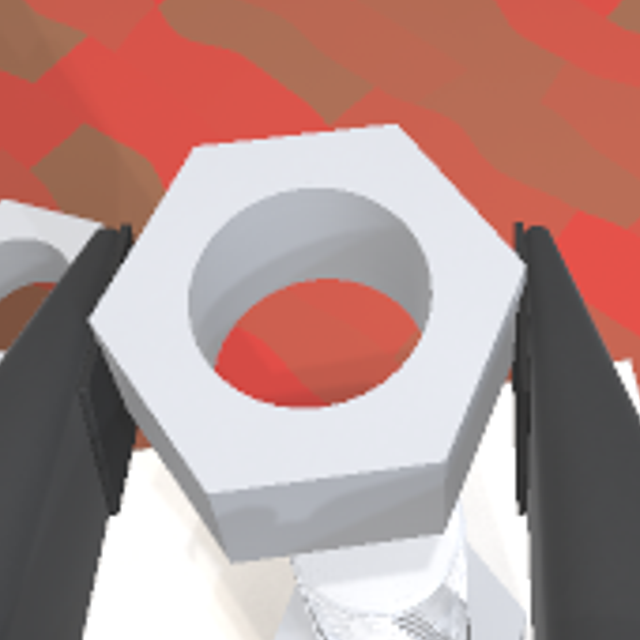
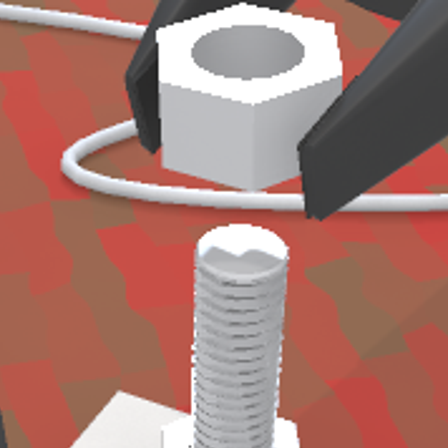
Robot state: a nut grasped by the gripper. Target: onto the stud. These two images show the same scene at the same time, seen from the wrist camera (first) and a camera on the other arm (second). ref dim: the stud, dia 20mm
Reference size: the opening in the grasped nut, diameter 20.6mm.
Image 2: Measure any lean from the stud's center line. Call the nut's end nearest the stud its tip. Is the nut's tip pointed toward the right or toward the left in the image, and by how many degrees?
Toward the right, 2°
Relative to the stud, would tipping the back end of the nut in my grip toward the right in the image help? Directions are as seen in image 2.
Yes
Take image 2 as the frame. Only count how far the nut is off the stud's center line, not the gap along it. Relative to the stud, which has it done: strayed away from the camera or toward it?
toward
